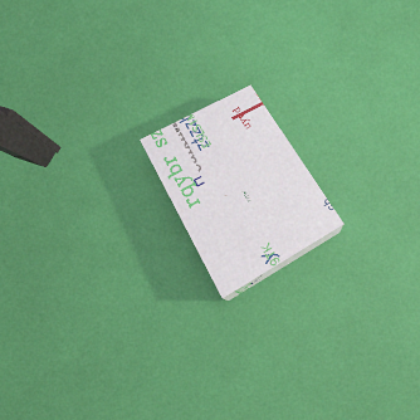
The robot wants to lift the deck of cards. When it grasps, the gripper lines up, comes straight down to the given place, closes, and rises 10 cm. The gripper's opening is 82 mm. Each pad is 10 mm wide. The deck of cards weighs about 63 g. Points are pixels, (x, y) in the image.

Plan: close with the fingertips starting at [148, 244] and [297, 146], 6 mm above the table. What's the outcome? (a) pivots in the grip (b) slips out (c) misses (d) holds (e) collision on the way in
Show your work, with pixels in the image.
Way in: clear.
The fingers overlap it by 10 mm from their tips.
Width at the pads: 58 mm
Once gripped, the pads press on it head-on.
Weight: about 63 g
Center of mass: [240, 186], 2 mm horizontally from the middle of where it's gripped
The pads can hold that.
Answer: d
